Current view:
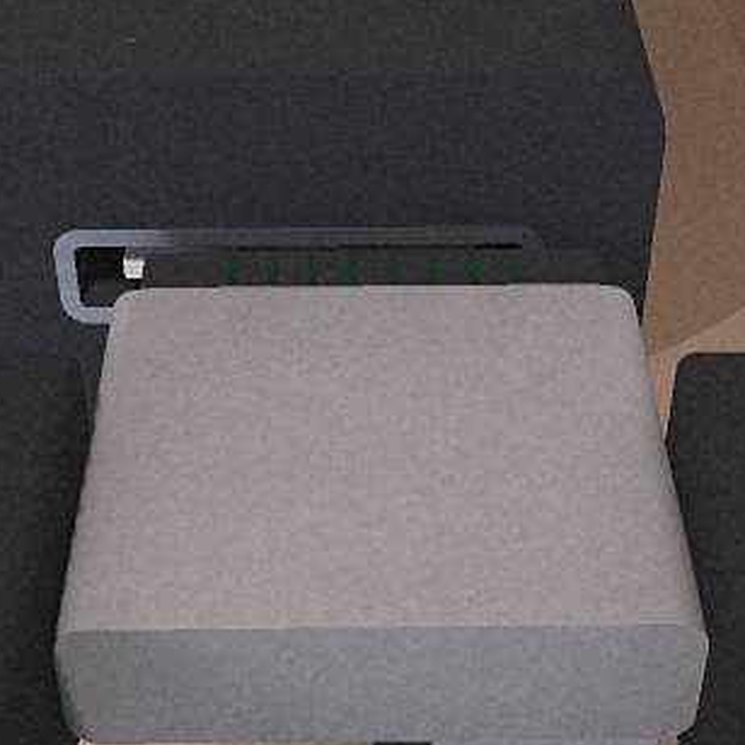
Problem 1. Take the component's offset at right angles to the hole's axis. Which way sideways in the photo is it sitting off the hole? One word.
right
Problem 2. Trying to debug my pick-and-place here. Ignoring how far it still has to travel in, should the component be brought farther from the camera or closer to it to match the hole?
Farther
